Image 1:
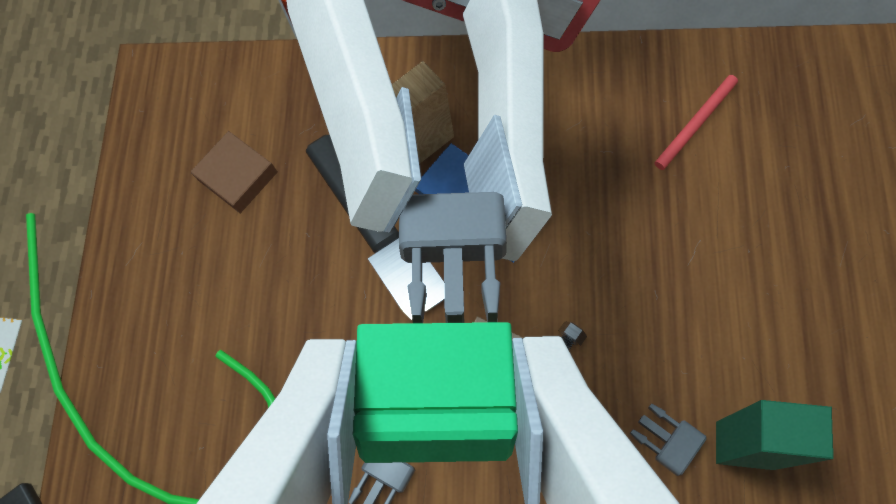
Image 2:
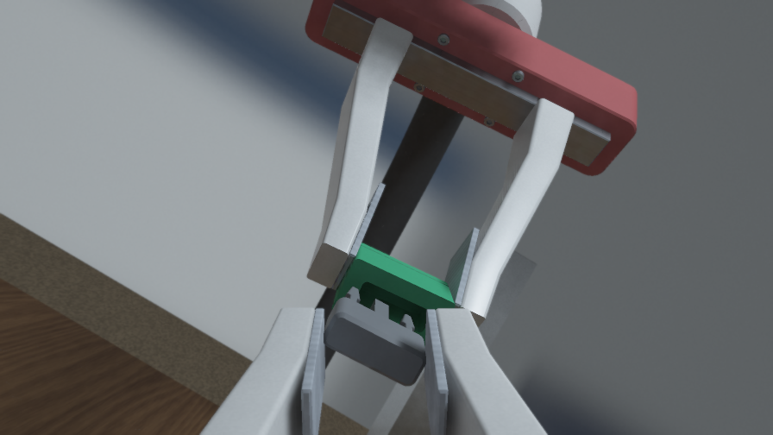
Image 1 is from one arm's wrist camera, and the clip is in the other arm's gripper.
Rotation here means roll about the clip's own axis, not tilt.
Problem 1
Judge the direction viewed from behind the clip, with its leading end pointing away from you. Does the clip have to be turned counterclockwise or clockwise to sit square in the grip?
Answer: counterclockwise
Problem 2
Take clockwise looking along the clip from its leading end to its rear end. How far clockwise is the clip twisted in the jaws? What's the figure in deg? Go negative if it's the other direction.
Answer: -27.7
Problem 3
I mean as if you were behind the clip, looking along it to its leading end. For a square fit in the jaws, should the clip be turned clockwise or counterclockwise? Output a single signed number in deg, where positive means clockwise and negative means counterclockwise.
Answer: -27.7
